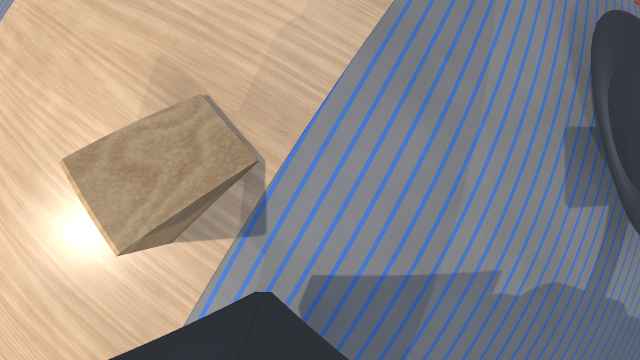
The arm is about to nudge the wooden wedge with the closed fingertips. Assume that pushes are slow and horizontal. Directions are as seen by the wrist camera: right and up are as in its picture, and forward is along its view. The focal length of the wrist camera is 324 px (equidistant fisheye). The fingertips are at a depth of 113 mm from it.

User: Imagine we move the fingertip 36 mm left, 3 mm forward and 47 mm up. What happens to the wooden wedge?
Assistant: It slides, and turns counterclockwise by about 10° (seen from above).
